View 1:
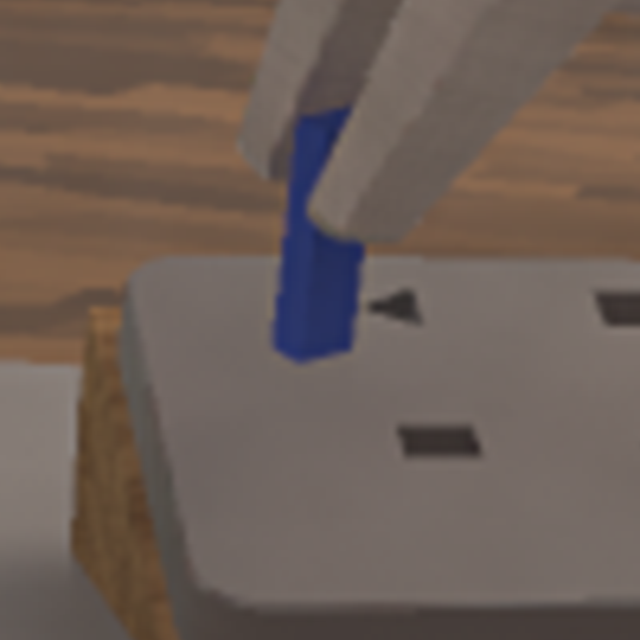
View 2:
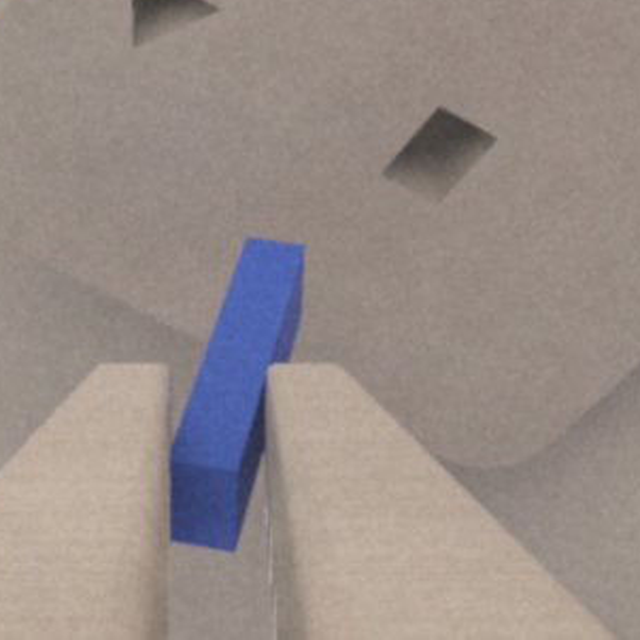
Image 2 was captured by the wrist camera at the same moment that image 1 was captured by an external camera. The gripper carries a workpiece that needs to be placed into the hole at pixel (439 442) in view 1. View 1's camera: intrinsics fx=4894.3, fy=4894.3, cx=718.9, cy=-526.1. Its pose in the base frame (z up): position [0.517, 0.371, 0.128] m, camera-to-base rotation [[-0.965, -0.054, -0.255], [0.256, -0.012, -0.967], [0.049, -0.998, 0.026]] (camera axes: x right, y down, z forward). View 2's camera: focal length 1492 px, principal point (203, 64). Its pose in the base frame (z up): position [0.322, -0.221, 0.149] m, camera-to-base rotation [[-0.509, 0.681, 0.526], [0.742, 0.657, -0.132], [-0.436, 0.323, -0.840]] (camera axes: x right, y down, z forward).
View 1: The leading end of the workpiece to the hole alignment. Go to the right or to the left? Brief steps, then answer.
Tip at (311, 349), hole at (439, 442)
Gap along the axis ≈ 7.9 mm
Pushed straight in, it lands at (303, 404)
Its miss has a component of 139.9 px to the left
Scale that way ≈ 8.16 px/mm
Offset = 139.9 / 8.16 = 17.1 mm
Answer: Right

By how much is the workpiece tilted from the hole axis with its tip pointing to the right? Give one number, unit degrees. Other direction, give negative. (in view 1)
+2

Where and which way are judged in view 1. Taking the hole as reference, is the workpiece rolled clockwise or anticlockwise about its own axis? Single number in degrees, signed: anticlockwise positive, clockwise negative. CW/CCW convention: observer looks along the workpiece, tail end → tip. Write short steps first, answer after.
Across its tip, its midline runs from (285, 356) to (338, 342)
Matched to the hole, that would run from (277, 348) to (345, 350)
So it's rolled about 31° anticlockwise
Answer: +31

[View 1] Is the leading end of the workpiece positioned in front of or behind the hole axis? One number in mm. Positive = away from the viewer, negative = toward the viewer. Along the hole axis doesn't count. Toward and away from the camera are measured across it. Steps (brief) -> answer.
View 1: tip at (311, 349), hole at (439, 442)
View 2: tip at (274, 277), hole at (438, 156)
Let g be the gap along the axis, d the offset away from view 1's camera, and s the offset to the right in view 1
s ≈ -17.1 mm
In view 1 it looks 8.7 mm out along the axis: 0.84 g + 0.55 d + 0.01 s = 8.7
In view 2 it looks 10.7 mm out along the axis: 0.61 g - 0.62 d - 0.49 s = 10.7
Solving: g = 7.9 mm, d = 4.0 mm
Answer: +4.0

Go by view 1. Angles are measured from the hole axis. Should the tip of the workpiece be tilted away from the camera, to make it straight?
Yes

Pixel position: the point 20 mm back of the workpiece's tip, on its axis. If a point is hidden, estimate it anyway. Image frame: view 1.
(329, 196)

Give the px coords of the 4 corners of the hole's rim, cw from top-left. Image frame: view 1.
(395, 426), (473, 426), (483, 457), (405, 457)

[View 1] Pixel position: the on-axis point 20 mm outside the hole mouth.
(461, 302)

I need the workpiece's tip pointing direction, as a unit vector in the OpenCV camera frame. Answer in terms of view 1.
[-0.13, 0.97, 0.21]

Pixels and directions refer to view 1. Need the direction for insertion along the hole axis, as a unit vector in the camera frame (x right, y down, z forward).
[-0.15, 0.92, 0.37]

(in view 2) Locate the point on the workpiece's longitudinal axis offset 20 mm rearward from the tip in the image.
(229, 419)

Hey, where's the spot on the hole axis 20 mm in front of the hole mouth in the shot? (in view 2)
(446, 302)

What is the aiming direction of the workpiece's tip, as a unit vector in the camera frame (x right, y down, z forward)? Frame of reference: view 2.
[0.23, -0.47, 0.85]

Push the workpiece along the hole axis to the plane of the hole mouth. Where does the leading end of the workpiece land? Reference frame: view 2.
(278, 223)

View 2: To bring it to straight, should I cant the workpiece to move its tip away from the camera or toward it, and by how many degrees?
Tip toward the camera, 6°
